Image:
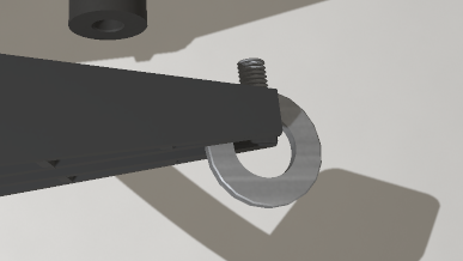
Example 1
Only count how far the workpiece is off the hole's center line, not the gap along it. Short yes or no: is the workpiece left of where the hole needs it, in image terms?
No

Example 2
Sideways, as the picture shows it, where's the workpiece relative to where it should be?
Too far right

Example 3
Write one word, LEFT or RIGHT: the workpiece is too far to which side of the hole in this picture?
RIGHT

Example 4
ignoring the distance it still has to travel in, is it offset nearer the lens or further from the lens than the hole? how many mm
further from the lens, 11.2 mm

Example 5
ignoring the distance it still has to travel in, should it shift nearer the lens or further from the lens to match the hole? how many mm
nearer the lens, 11.2 mm
